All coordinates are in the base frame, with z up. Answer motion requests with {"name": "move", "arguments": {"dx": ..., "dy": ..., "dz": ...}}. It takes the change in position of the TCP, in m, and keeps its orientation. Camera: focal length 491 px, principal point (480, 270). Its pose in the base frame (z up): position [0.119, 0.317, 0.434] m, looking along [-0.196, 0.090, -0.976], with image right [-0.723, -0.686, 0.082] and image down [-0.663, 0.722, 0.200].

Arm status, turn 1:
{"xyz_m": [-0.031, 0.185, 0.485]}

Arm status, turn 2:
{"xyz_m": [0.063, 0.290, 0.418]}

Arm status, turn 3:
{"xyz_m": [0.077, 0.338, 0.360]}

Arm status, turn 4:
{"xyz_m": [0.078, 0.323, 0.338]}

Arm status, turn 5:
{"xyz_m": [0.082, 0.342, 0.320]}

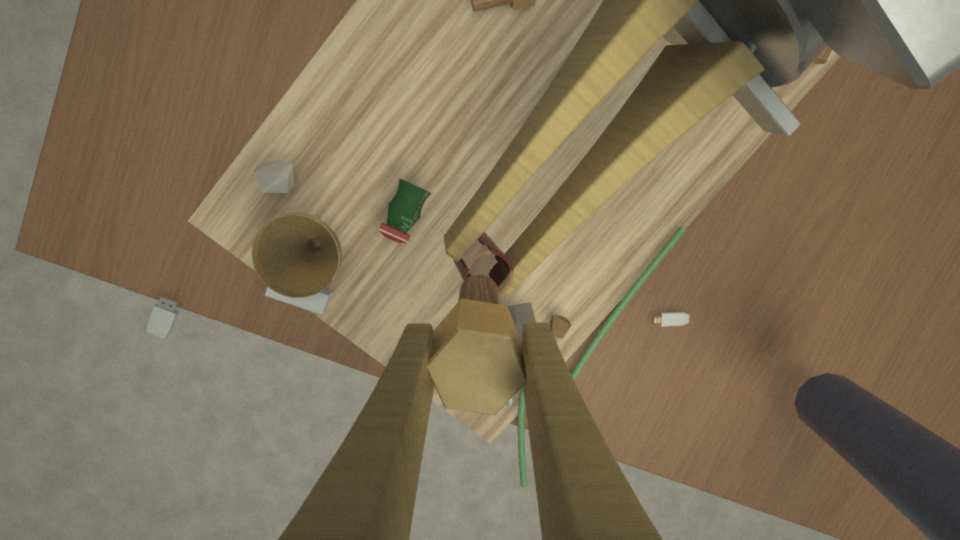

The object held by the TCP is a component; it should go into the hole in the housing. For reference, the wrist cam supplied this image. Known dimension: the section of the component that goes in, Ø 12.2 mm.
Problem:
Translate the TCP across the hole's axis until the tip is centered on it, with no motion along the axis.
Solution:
{"name": "move", "arguments": {"dx": -0.005, "dy": -0.005, "dz": -0.001}}

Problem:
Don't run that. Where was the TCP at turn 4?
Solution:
[0.078, 0.323, 0.338]
